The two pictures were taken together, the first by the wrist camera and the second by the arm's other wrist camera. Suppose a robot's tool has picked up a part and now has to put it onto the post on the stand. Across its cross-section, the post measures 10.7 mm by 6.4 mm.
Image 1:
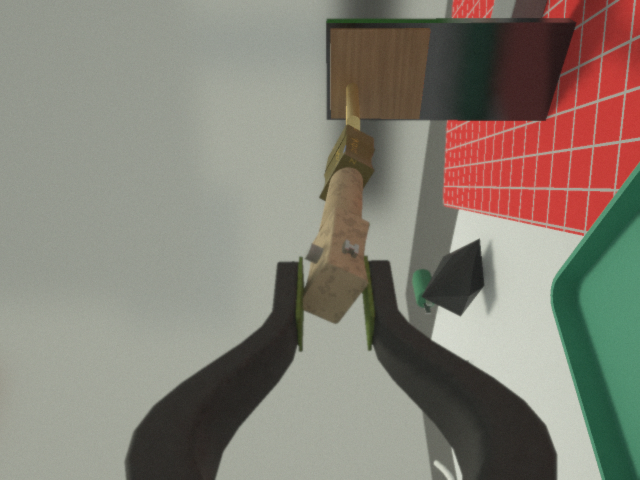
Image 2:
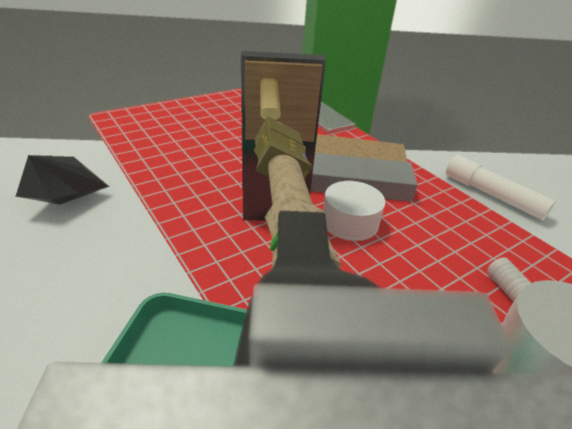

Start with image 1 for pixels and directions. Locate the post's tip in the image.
[353, 126]
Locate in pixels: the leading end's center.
[350, 148]
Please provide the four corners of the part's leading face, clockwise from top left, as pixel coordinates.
[346, 123], [375, 138], [354, 172], [327, 158]
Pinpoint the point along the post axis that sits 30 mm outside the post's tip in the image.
[353, 156]
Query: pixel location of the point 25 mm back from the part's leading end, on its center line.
[347, 175]
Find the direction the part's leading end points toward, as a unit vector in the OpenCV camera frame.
[0.10, -0.58, 0.81]
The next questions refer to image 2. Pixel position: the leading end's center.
[277, 136]
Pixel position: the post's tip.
[270, 113]
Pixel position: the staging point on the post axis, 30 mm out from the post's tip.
[271, 140]
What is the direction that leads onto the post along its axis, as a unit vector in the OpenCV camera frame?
[-0.06, -0.63, 0.77]
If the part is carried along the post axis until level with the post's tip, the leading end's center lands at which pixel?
[275, 111]
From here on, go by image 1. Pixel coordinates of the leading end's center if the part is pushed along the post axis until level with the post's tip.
[350, 121]
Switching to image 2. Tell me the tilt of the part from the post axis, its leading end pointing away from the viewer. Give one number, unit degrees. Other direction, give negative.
3
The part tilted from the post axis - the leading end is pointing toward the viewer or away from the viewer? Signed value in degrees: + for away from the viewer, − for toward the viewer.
3
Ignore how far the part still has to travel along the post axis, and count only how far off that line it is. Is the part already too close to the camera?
Yes
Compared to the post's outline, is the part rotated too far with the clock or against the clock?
with
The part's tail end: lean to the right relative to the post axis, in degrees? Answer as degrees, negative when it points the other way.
4
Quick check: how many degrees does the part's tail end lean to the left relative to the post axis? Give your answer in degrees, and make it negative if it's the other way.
-4
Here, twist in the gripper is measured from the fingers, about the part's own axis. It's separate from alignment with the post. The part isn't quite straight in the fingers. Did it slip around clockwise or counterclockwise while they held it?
It slipped around clockwise, 27 degrees.
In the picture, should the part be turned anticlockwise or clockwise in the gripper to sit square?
anticlockwise
